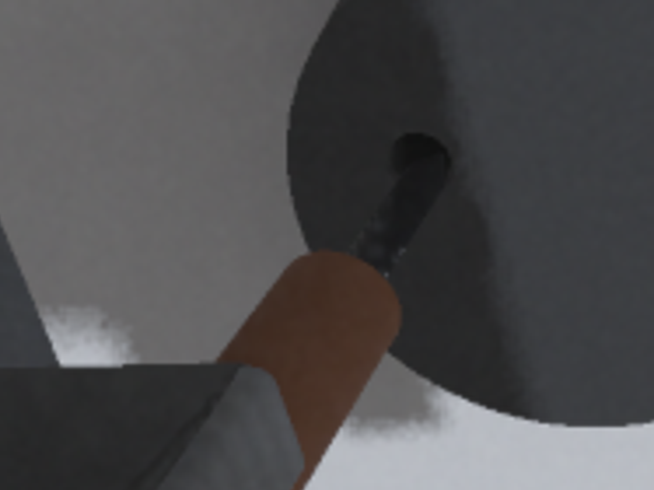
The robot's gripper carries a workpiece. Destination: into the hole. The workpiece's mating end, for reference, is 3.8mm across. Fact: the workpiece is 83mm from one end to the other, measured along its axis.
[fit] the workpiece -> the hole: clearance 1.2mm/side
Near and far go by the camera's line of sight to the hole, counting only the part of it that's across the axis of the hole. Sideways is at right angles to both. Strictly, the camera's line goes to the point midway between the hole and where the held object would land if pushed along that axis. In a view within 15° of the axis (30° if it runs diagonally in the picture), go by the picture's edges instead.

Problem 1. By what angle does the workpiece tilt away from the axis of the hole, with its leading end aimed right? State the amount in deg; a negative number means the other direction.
7

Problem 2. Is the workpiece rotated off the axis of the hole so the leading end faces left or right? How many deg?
Right, 7 degrees

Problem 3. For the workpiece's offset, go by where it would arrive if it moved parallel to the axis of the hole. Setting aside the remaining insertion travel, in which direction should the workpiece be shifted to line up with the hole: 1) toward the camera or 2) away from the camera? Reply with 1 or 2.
2

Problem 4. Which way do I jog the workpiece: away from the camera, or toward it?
away
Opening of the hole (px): (420, 162)
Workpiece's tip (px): (441, 154)
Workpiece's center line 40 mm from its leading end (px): (304, 357)
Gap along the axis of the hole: 3.9 mm
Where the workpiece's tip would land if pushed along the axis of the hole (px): (446, 139)
